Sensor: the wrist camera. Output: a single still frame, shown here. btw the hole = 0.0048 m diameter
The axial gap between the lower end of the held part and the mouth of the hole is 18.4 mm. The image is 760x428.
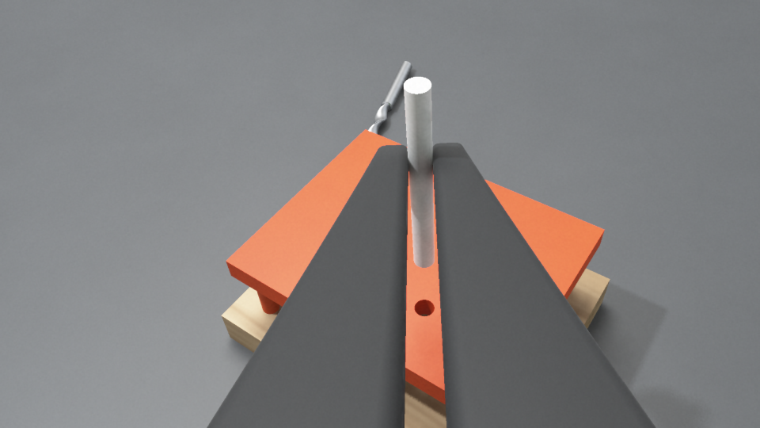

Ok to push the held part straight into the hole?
Yes. It's lined up and straight, so push it straight in.
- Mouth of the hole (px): (424, 307)
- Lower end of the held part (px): (424, 259)
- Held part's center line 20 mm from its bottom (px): (421, 196)
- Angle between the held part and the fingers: 73°
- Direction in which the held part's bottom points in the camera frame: [0.07, 0.67, 0.74]
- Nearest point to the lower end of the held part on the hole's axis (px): (424, 259)
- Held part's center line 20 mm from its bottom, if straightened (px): (423, 195)
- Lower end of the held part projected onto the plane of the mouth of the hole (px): (424, 307)
